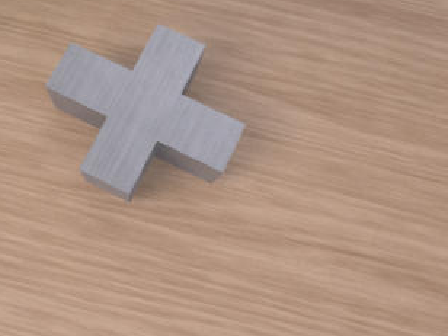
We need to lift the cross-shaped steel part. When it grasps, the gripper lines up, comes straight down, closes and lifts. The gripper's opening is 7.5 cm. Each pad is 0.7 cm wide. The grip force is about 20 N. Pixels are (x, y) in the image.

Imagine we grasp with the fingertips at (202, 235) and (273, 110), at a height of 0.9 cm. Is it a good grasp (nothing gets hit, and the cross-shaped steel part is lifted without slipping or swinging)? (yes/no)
no
